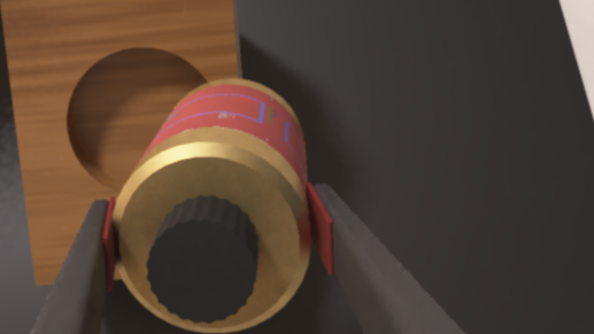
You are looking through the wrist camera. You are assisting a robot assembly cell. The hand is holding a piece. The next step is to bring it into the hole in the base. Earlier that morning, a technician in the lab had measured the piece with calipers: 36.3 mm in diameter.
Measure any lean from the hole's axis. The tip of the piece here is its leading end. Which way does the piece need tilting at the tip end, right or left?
Left
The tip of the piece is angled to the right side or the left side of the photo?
It is angled to the right side.
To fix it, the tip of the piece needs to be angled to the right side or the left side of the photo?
It needs to be angled to the left side.
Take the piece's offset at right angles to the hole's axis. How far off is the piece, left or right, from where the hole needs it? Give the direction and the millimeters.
25 mm right
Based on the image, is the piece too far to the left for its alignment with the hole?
No
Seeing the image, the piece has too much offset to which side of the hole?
The right
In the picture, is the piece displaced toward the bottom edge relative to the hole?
No
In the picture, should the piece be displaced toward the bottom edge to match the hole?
Yes
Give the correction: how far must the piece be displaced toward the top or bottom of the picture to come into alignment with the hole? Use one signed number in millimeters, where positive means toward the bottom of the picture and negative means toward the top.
+2 mm
